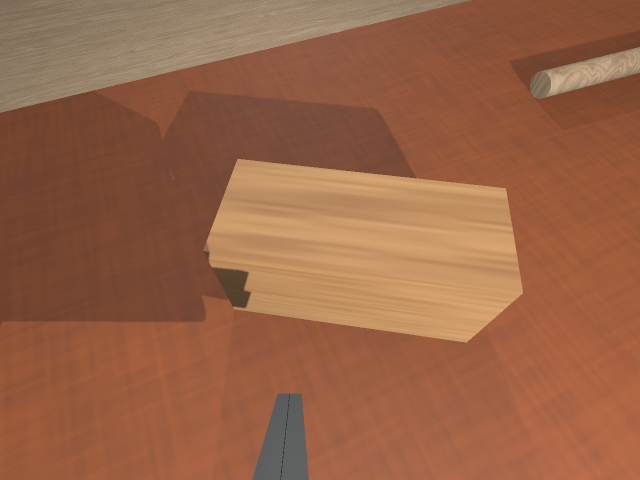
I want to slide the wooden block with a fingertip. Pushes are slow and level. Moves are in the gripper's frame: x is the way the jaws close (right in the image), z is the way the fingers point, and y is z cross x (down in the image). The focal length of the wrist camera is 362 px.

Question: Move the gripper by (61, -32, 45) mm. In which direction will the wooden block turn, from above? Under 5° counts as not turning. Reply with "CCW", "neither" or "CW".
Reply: CCW

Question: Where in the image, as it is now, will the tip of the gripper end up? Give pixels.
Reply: (440, 266)
